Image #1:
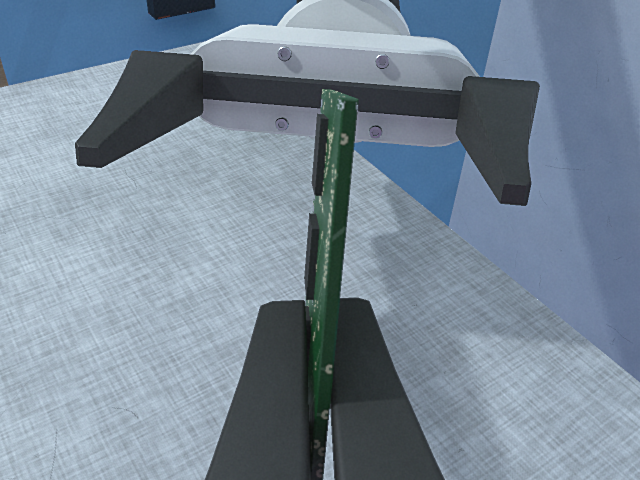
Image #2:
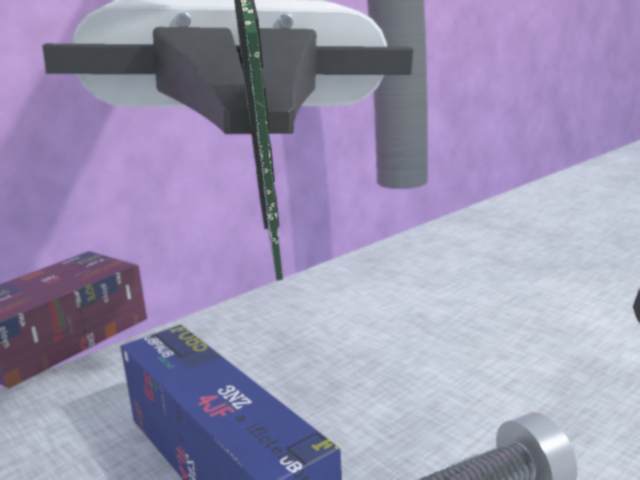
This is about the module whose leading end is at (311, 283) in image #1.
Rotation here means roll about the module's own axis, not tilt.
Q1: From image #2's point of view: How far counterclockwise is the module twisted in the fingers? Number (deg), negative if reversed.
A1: 7
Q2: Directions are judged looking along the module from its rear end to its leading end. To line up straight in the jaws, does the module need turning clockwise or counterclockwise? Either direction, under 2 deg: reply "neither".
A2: counterclockwise
